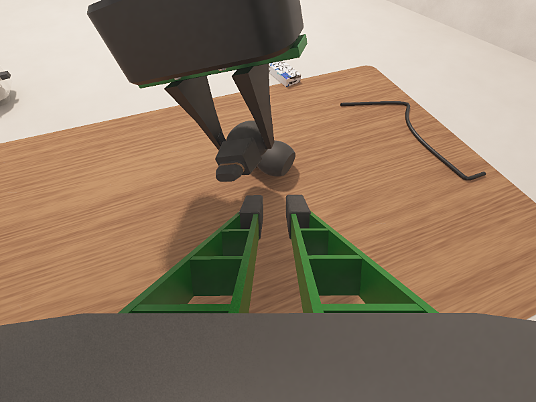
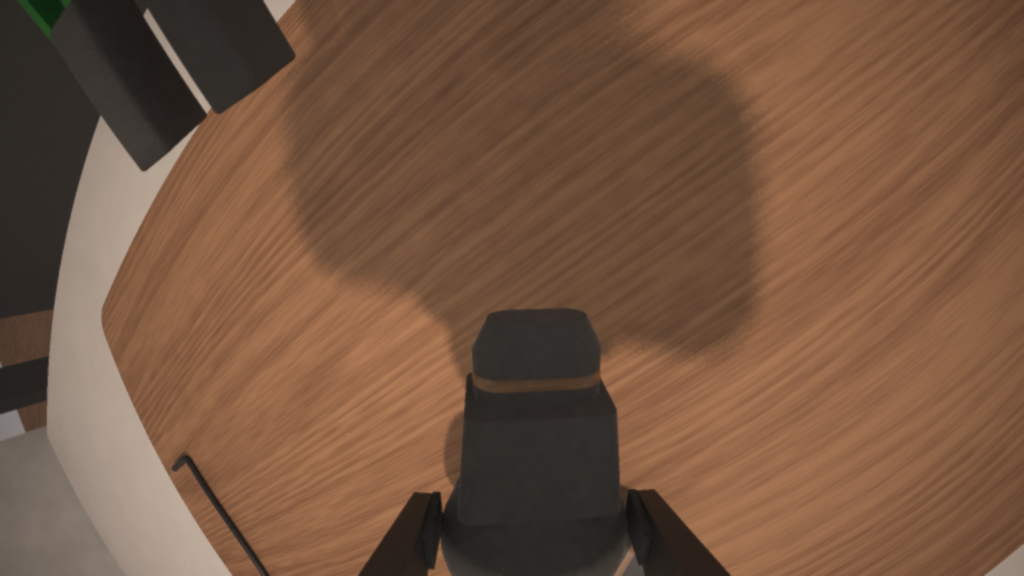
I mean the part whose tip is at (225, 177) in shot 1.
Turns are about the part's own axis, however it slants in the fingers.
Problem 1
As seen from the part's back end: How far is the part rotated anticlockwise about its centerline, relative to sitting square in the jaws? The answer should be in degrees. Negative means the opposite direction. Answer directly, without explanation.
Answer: -3
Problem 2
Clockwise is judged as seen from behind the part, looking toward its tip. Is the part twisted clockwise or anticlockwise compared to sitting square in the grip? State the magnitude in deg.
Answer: 3° clockwise
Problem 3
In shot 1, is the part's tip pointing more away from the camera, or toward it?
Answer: Toward
